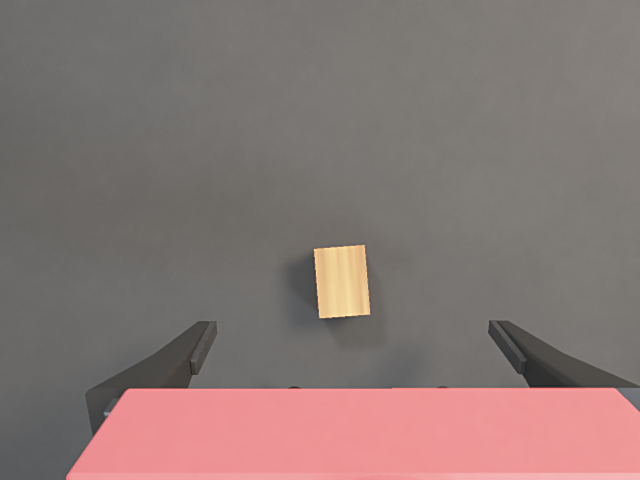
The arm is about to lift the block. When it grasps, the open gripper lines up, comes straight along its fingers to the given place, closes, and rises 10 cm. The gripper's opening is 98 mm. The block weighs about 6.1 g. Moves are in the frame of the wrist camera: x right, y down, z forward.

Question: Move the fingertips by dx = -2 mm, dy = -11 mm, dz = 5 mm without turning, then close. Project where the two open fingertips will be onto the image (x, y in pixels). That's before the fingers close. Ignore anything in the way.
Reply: (216, 296) and (478, 295)

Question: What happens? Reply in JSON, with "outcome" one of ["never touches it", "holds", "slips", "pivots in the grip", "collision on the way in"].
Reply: {"outcome": "never touches it"}

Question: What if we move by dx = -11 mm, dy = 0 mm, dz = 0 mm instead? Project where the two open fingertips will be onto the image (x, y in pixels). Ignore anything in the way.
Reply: (187, 326) and (458, 326)
